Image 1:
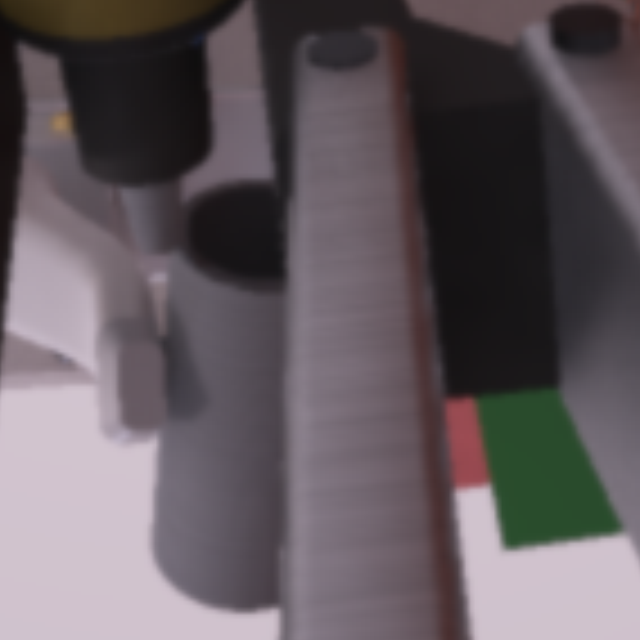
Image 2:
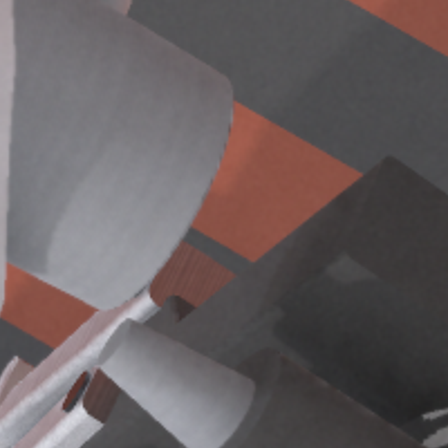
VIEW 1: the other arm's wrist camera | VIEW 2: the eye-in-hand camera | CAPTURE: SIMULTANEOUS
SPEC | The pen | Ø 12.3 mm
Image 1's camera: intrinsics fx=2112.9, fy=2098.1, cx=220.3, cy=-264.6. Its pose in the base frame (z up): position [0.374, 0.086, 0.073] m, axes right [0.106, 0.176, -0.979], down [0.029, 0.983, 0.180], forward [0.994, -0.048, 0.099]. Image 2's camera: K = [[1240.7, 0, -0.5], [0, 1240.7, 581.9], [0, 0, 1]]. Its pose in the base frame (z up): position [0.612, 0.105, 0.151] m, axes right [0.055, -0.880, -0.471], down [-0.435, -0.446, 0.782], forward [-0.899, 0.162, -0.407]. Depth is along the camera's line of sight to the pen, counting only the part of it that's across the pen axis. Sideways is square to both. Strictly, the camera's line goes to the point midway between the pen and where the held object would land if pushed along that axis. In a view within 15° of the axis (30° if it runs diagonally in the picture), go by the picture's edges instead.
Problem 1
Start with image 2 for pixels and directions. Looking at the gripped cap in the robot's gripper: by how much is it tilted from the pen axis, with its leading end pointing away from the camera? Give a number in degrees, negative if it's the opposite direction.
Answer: 7
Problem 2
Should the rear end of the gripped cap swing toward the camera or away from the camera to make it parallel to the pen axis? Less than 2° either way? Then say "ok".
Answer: away
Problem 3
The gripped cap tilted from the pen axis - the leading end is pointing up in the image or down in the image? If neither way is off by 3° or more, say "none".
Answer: up
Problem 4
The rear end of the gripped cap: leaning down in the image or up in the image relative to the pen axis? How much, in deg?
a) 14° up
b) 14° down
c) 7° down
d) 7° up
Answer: c
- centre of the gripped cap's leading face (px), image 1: x=264, y=231
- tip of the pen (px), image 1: x=159, y=242
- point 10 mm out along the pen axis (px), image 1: x=173, y=341
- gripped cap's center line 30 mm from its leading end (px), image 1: x=242, y=507
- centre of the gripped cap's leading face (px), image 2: x=160, y=196
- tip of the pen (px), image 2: x=113, y=342
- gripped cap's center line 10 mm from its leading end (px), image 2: x=24, y=120
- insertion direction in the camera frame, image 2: [0.83, 0.50, 0.25]
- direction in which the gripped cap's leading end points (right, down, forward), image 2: [0.87, 0.36, 0.33]
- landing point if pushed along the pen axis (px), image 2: x=190, y=218
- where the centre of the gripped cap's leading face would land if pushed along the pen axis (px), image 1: x=261, y=206
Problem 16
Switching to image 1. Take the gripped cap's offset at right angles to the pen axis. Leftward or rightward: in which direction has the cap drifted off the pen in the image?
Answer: Rightward
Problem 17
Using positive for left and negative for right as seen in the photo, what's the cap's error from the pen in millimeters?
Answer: -8.7 mm
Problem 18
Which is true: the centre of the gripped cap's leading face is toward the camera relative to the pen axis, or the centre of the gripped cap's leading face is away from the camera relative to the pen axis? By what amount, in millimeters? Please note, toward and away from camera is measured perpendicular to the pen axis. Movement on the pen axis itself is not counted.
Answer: away, 3.1 mm
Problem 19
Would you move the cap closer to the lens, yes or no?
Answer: Yes
